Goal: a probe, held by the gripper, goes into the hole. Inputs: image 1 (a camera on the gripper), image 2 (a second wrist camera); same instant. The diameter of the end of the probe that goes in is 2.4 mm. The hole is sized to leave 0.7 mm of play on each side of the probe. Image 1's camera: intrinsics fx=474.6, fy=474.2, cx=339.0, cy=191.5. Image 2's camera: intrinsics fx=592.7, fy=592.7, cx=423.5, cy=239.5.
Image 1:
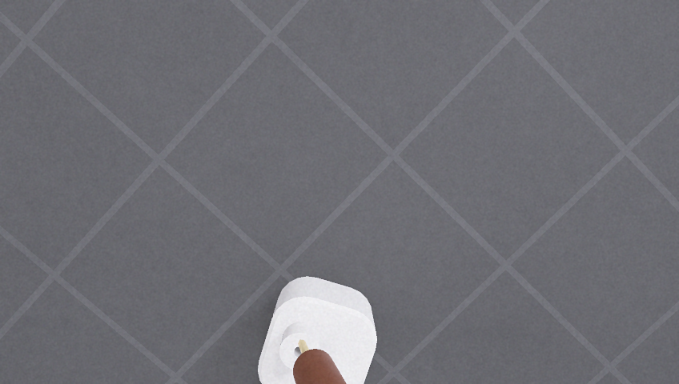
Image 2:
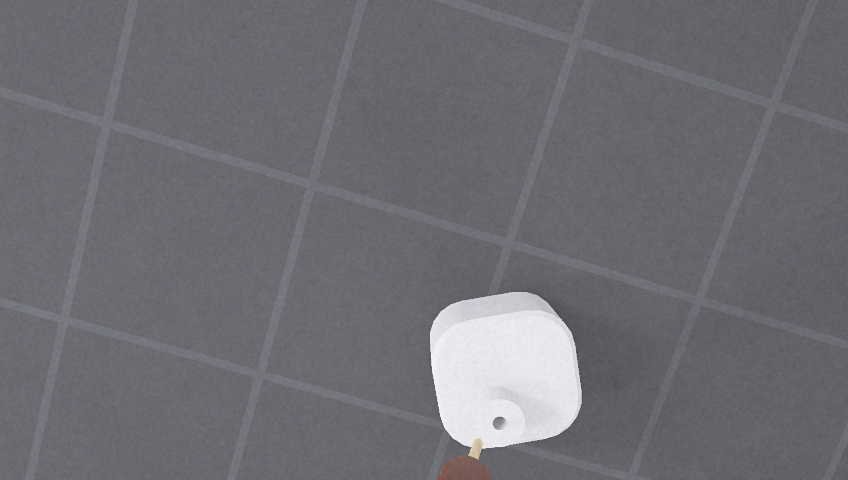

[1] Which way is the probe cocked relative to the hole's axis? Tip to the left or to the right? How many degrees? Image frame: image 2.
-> Right, 10.7 degrees
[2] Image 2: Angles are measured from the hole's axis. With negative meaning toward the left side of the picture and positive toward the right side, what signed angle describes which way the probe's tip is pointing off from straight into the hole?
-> +10.7°
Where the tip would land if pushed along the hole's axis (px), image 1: [301, 334]
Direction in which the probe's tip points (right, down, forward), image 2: [0.21, -0.03, 0.98]
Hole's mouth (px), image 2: [499, 423]
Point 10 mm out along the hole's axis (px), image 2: [505, 442]
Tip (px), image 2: [479, 438]
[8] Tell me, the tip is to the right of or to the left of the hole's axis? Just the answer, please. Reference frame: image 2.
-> Left
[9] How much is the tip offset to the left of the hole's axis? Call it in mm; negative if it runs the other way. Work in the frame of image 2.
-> +5.8
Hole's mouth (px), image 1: [299, 351]
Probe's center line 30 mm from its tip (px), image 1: [317, 377]
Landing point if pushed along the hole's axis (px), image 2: [478, 431]
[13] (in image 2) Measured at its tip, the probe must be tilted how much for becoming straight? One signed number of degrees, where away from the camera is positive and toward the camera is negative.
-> -10.1°
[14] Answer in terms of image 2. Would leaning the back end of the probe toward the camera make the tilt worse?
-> Yes
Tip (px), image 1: [300, 339]
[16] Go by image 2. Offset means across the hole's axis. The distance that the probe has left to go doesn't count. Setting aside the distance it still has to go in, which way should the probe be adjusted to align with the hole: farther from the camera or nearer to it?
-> Nearer
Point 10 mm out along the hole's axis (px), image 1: [297, 368]
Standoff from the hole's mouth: 3.5 mm
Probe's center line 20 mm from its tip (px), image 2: [468, 471]
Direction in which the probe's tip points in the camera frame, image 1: [-0.22, -0.01, 0.98]
